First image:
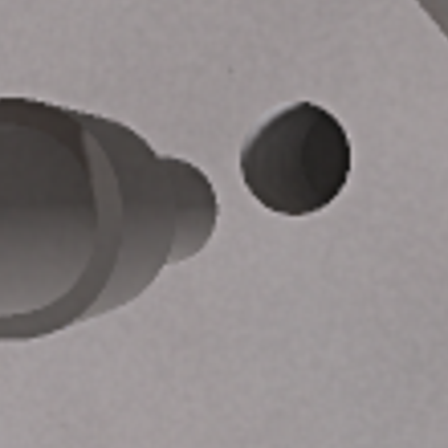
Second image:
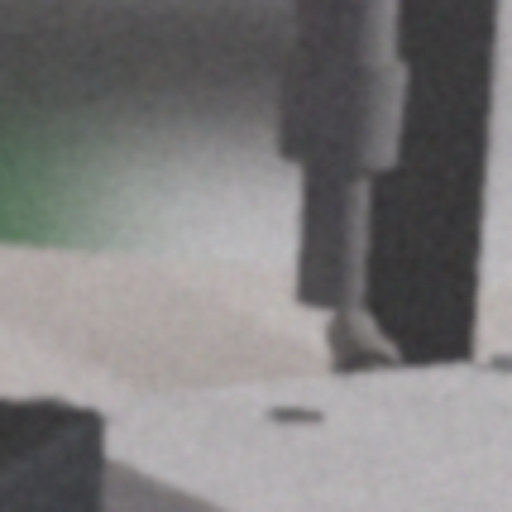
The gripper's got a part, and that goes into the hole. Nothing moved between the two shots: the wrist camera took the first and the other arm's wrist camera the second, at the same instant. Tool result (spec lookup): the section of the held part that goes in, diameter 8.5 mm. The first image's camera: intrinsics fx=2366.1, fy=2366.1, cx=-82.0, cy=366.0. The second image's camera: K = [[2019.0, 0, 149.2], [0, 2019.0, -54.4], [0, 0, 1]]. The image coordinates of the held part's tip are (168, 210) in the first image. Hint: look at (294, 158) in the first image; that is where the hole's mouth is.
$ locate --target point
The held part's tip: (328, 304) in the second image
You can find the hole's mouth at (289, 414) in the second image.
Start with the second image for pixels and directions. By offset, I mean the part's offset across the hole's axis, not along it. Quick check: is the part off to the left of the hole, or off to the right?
It's off to the right.
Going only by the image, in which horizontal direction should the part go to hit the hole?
Leftward
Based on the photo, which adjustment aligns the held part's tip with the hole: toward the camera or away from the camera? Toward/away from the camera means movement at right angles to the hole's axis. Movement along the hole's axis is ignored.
Away
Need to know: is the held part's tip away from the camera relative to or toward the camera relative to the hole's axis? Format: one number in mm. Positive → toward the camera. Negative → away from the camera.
+5.7
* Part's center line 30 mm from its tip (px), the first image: (16, 219)
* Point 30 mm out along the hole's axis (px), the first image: (176, 163)
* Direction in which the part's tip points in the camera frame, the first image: [0.44, -0.08, 0.89]
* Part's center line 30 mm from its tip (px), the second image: (341, 69)
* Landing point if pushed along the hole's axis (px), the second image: (319, 427)
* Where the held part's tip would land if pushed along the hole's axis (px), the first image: (230, 204)
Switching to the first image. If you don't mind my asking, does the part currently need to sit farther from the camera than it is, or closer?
closer
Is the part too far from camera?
Yes
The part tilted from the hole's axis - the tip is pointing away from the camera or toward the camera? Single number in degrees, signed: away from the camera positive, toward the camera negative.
-1
